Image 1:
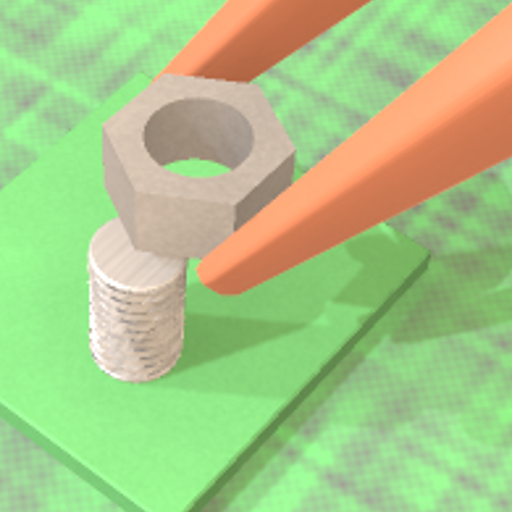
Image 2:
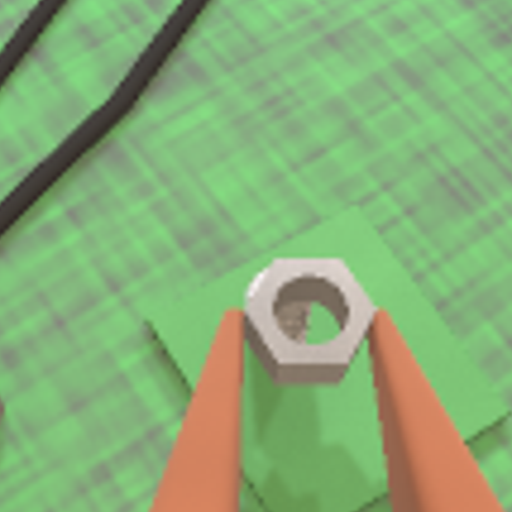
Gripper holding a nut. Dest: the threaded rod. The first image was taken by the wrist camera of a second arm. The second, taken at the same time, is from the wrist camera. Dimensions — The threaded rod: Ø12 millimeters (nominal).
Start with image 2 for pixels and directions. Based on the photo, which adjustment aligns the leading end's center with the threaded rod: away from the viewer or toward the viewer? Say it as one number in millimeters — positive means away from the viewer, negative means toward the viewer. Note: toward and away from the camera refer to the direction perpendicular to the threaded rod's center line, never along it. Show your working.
Image 2: leading end at [304, 333], threaded rod at [280, 294]
Image 1: leading end at [195, 197], threaded rod at [138, 250]
Let g be the gap along the axis, d the offset away from image 2's camera, and s the offset to the right in image 2
s ≈ 5.0 mm
In image 2 it looks -6.5 mm out along the axis: 0.43 g + 0.9 d - 0.03 s = -6.5
In image 1 it looks 6.3 mm out along the axis: 0.62 g - 0.17 d + 0.77 s = 6.3
Solving: g = 1.8 mm, d = -7.9 mm
Answer: 7.9

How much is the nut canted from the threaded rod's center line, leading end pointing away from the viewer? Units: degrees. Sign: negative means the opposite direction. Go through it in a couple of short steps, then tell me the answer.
If it were straight, the nut would be seen about 23° from end-on
It's seen about 24° from end-on
Its tail end leans 24 - 23 = 1° away from the viewer, so its leading end points toward the viewer
Answer: -1
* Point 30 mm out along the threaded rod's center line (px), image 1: [143, 68]
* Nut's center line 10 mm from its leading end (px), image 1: [198, 137]
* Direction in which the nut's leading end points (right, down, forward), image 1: [0.00, 0.63, 0.77]
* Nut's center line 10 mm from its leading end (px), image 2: [310, 310]
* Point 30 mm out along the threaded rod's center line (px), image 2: [287, 210]
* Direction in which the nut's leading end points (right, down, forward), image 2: [-0.07, 0.41, 0.91]
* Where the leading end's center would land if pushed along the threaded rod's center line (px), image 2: [303, 337]
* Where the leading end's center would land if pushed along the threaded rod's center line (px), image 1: [195, 207]

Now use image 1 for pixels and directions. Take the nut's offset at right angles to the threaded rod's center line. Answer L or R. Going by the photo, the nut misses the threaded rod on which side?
R

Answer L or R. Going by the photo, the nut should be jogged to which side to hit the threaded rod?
L
